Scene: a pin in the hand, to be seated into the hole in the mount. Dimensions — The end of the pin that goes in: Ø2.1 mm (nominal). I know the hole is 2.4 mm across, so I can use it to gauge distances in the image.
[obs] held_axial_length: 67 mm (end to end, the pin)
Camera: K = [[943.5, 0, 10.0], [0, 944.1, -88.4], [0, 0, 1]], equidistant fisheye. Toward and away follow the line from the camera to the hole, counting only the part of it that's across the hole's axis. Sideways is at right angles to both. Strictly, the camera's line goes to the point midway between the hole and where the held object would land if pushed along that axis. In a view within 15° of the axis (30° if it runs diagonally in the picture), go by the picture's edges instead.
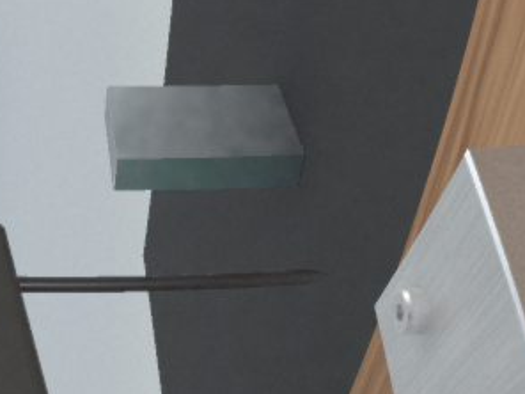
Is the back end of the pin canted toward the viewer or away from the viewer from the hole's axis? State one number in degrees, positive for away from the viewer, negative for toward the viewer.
0
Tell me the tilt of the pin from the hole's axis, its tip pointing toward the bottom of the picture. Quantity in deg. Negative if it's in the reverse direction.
0
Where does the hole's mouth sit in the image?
(399, 312)
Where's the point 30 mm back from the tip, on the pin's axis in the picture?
(101, 284)
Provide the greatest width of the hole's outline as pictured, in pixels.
18 px
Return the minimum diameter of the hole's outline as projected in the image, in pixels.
7 px
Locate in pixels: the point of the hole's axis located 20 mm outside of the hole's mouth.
(254, 324)
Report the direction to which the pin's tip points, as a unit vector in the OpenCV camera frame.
[1.00, 0.01, -0.01]
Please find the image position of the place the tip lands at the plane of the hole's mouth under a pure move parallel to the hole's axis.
(394, 269)
